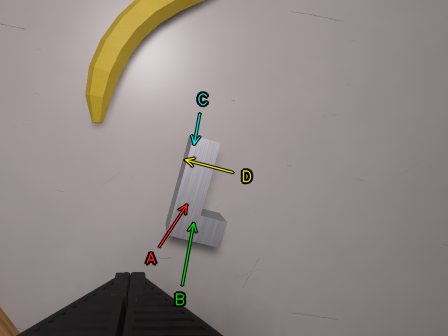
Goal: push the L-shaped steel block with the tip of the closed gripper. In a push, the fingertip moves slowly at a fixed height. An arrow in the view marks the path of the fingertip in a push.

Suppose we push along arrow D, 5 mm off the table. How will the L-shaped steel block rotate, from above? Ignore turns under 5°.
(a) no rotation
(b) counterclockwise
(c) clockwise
b
